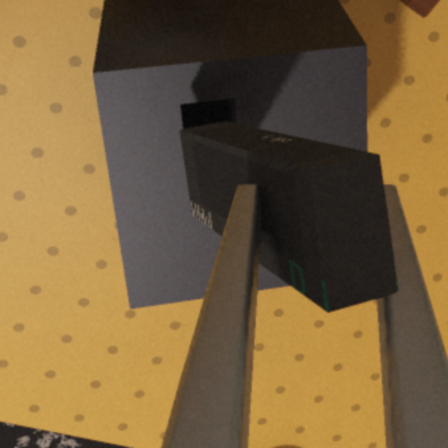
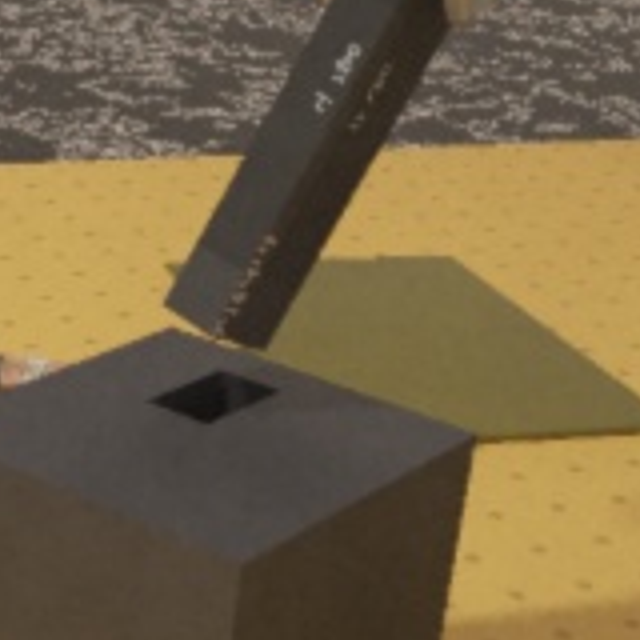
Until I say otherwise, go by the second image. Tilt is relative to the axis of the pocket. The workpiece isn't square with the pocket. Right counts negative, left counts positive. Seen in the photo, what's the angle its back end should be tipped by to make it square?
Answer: 23°
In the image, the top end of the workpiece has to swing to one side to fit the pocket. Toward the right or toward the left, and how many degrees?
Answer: Toward the left, 23°
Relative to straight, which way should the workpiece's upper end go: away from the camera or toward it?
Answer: Its upper end should go toward the camera.
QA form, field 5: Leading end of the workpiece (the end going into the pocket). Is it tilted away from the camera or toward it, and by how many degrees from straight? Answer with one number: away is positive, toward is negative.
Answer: -12°
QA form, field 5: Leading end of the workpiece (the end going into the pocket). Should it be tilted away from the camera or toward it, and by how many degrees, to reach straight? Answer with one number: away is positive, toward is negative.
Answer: 12°
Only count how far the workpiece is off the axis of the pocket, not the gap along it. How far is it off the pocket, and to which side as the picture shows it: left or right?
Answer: 1.4 mm to the left
